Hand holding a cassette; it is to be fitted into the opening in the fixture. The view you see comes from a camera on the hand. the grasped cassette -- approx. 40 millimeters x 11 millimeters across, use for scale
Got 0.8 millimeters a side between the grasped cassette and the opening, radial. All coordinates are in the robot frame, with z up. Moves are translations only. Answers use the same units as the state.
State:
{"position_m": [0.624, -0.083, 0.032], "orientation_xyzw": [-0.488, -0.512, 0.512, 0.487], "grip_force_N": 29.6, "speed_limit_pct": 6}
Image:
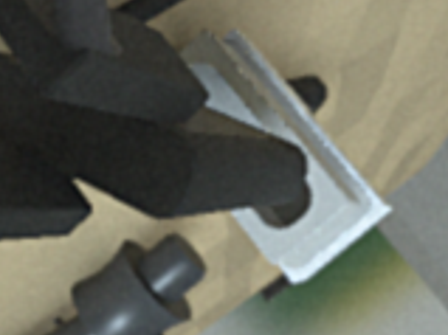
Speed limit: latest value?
6%
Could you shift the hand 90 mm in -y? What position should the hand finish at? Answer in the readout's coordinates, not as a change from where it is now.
[0.624, -0.173, 0.032]
